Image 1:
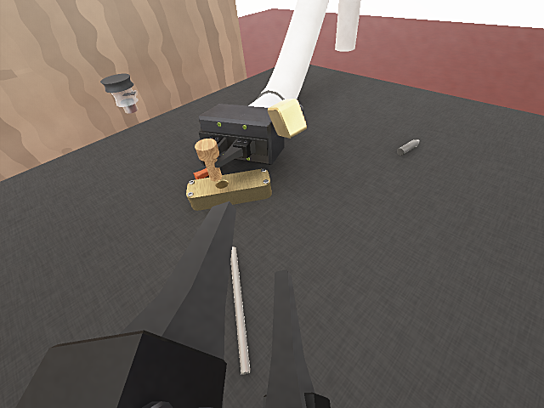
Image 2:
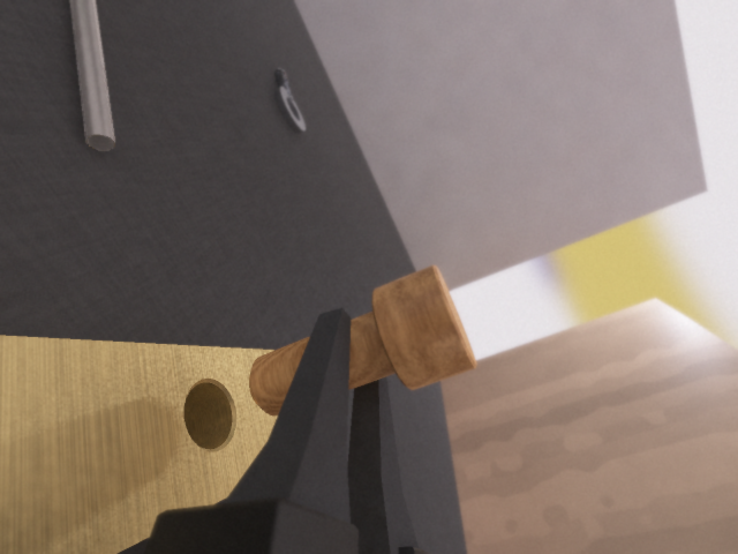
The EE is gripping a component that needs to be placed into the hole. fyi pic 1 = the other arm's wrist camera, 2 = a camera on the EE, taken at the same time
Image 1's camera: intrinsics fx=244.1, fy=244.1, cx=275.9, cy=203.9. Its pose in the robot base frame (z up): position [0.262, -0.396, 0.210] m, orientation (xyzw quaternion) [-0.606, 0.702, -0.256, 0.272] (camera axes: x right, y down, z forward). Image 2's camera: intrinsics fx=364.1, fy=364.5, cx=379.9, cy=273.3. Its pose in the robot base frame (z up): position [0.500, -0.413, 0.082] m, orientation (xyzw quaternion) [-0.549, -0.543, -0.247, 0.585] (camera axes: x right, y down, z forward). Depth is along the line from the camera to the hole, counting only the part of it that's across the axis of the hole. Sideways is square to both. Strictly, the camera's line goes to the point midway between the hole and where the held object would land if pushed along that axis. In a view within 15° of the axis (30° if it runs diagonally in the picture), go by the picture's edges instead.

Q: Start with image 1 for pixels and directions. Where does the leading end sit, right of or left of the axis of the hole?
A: left
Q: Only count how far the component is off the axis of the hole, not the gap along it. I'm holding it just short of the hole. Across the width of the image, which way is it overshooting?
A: To the left.
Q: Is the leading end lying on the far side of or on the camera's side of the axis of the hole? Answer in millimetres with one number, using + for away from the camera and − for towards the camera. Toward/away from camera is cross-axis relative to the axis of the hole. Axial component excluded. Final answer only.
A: -1.3
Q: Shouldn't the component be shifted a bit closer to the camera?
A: No
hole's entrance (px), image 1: x=222, y=184
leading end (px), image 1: x=216, y=178
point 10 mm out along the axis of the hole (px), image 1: x=220, y=177
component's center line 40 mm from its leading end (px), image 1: x=207, y=149
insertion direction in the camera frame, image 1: [0.07, 0.69, 0.72]
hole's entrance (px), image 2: x=212, y=413
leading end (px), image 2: x=263, y=387
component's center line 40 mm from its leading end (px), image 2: x=428, y=324
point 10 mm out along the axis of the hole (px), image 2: x=250, y=399
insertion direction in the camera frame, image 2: [-0.91, 0.38, 0.19]
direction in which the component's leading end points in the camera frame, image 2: [-0.90, 0.38, 0.20]
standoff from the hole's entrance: 10.9 mm
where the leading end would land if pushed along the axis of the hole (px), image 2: x=223, y=402
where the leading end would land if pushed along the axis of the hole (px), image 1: x=218, y=185
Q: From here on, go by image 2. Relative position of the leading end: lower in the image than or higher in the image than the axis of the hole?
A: higher
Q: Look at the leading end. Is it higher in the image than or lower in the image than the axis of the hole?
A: higher
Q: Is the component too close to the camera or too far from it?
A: Too far
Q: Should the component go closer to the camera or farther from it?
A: Closer
